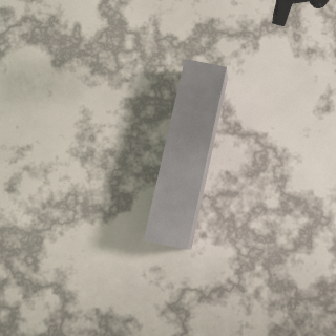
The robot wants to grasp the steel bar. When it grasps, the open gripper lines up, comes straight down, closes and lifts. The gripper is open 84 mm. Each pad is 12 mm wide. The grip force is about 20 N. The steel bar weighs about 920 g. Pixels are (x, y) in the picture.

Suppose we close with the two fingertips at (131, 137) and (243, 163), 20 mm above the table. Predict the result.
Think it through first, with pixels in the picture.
Way in: clear.
The fingers overlap it by 8 mm from their tips.
Width at the pads: 31 mm
Once gripped, the pads press on it head-on.
Weight: about 920 g
Center of mass: (188, 154), 3 mm horizontally from the middle of where it's gripped
The pads can hold that.
Answer: It's held firmly, and lifts cleanly.
